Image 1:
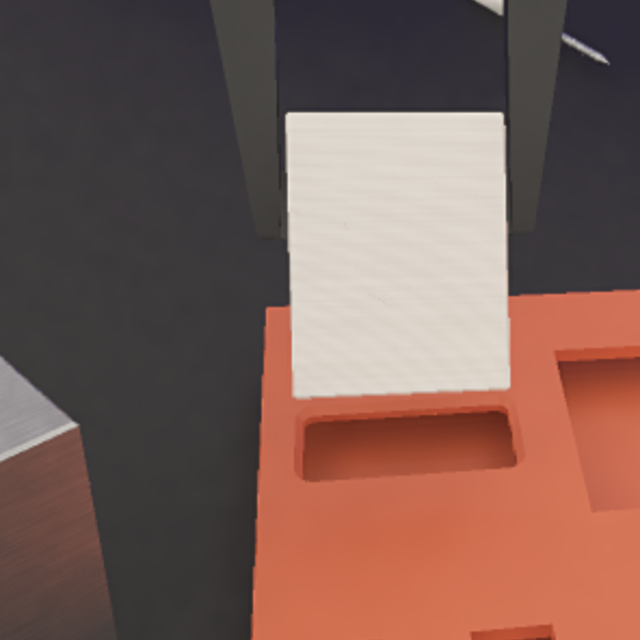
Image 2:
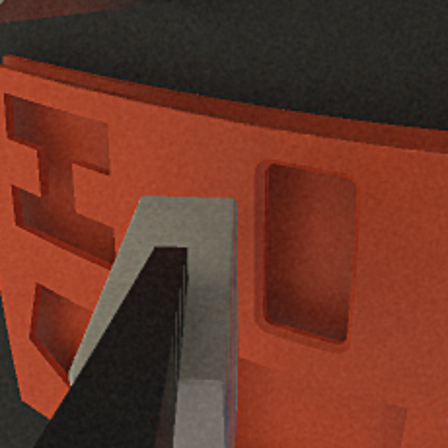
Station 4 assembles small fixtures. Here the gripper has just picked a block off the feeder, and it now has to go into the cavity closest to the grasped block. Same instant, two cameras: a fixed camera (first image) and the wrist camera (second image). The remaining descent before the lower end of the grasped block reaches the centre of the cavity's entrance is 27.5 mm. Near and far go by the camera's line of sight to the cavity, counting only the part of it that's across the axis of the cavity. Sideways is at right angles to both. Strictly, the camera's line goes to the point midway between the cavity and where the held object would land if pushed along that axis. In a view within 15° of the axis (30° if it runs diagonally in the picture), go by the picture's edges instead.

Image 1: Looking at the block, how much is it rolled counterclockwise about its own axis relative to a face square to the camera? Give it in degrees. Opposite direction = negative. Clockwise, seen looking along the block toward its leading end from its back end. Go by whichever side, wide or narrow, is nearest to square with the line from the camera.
2
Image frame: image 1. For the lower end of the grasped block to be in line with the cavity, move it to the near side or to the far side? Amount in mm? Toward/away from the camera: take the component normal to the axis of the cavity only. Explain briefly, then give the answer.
Image 1: leading end at [401, 389], cavity at [409, 436]
Image 2: leading end at [191, 283], cavity at [303, 262]
Let g be the gap along the axis, d the offset away from image 1's camera, and s the offset to the right in image 1
s ≈ -1.6 mm
In image 1 it looks 11.0 mm out along the axis: 0.77 g + 0.63 d = 11.0
In image 2 it looks 23.6 mm out along the axis: 0.63 g - 0.45 d + 0.64 s = 23.6
Solving: g = 27.5 mm, d = -16.2 mm
=> Far side, 16.2 mm
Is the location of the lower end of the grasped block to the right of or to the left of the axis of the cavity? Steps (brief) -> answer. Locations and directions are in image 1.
Leading end at [401, 389], cavity at [409, 436]
Gap along the axis ≈ 27.5 mm
Pushed straight in, it lands at [403, 478]
Its miss has a component of 6.4 px left
Scale that way ≈ 4.05 px/mm
Offset = 6.4 / 4.05 = 1.6 mm
=> Left
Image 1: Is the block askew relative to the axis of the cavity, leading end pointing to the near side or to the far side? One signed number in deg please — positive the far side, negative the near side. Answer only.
-31
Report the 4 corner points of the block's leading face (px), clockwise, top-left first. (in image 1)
[298, 389], [498, 380], [508, 389], [295, 399]
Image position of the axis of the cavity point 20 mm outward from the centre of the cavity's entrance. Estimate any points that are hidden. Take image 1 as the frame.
[408, 373]
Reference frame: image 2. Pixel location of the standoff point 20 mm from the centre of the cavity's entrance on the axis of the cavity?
[265, 296]
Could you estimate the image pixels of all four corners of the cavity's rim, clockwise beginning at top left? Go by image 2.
[261, 164], [354, 182], [343, 350], [259, 325]
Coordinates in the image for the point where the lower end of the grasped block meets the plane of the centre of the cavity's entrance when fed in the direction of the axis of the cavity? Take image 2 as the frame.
[251, 241]
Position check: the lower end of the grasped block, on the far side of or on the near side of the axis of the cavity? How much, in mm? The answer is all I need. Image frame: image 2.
Far side, 9.0 mm
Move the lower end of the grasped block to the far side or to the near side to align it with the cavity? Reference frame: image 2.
Near side
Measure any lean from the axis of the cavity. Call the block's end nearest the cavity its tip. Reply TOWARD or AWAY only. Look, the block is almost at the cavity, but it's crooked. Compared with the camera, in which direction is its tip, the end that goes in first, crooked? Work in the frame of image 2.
AWAY
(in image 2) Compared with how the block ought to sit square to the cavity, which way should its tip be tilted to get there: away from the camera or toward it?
Toward it
